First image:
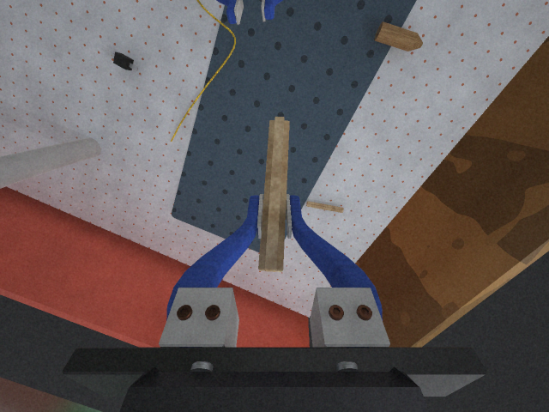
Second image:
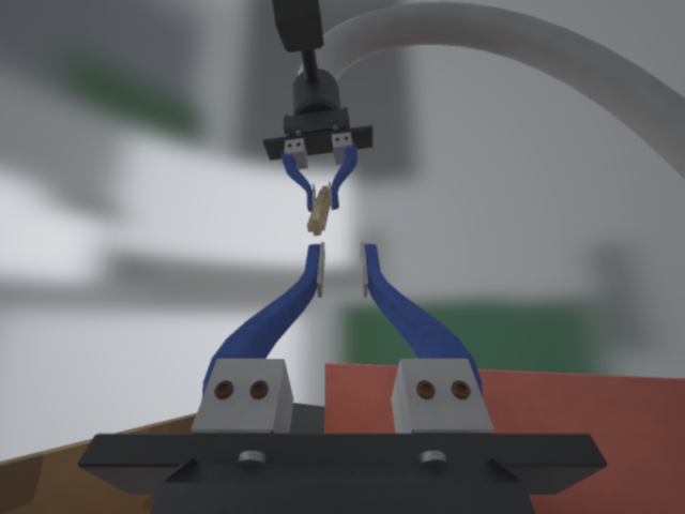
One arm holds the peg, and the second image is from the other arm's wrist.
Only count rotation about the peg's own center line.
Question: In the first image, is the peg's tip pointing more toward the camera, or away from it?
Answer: Away

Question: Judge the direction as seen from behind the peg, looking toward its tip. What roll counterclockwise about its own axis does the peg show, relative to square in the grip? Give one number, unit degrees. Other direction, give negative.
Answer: 0
